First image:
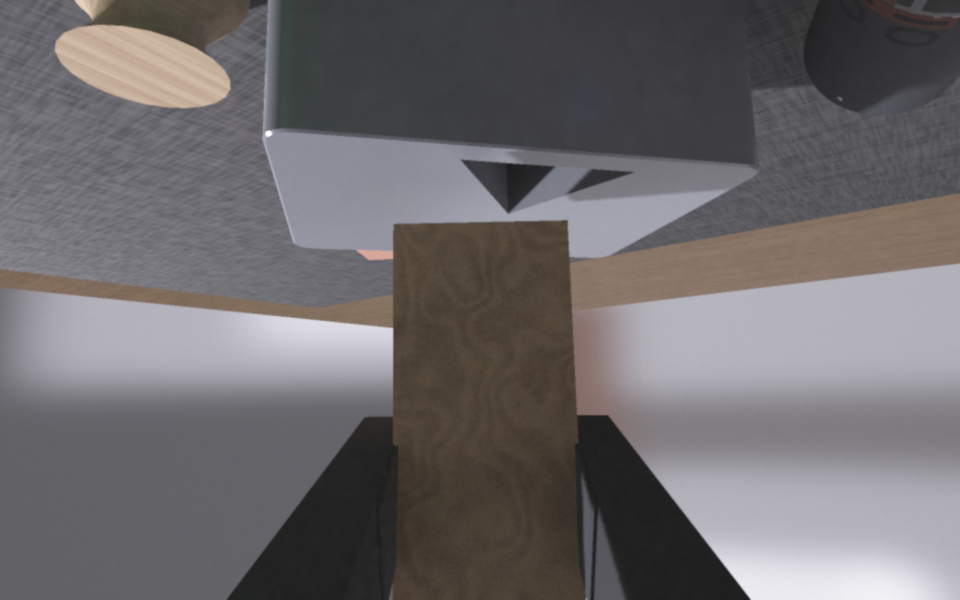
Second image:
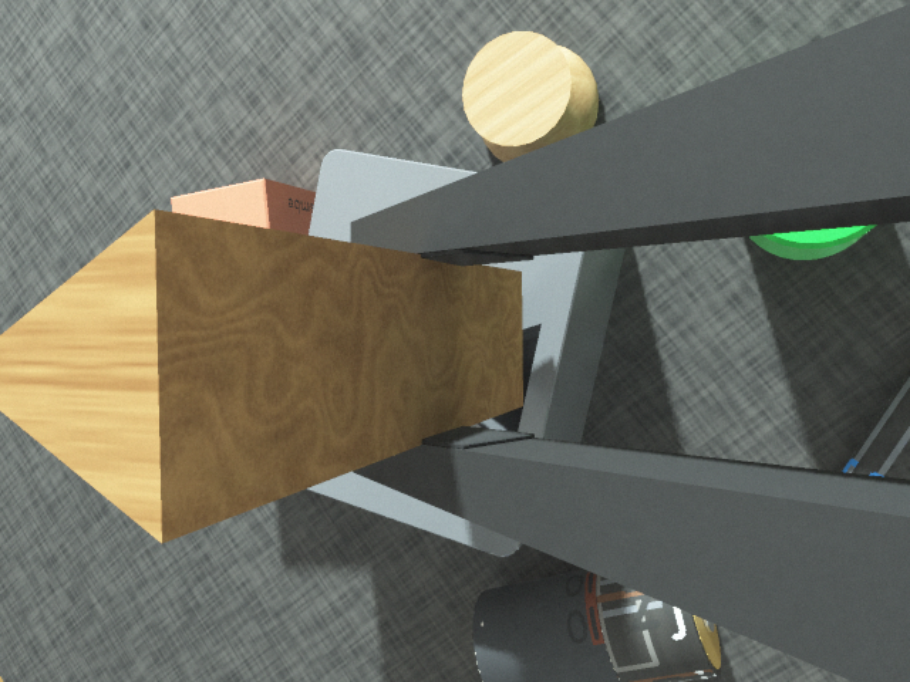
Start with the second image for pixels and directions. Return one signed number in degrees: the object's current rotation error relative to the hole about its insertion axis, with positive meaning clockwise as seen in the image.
-13
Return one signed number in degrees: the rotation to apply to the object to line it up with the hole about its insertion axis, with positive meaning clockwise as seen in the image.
13
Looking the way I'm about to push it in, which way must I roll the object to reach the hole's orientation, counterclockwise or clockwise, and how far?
Clockwise, 13°.
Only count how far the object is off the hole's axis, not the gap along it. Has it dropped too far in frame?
No
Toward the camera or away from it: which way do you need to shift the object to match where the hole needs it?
Away
